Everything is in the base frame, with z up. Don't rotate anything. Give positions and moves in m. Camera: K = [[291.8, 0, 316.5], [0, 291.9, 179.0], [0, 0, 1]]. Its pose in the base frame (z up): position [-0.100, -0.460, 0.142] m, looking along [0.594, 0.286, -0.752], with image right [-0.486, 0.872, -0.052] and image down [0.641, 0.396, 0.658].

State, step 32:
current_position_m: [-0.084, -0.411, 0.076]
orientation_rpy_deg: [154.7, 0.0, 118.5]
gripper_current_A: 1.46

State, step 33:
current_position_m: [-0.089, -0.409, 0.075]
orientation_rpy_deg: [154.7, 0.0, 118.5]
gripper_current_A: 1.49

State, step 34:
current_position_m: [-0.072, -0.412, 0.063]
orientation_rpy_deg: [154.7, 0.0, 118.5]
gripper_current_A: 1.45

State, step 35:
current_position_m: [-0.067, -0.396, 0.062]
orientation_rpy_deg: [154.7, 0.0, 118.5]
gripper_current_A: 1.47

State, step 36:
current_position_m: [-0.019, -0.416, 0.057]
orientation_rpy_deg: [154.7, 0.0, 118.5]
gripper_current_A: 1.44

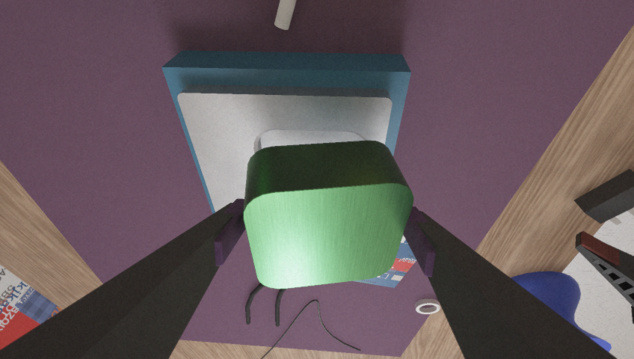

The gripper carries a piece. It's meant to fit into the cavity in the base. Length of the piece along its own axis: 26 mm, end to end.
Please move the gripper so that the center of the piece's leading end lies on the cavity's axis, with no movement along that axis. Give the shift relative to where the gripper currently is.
[0.020, 0.004, 0.000]
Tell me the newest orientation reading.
[154.7, 0.0, 118.5]
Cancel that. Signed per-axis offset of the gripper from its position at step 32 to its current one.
[0.065, -0.005, -0.019]
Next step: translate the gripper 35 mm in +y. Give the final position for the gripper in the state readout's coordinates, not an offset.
[-0.019, -0.381, 0.057]
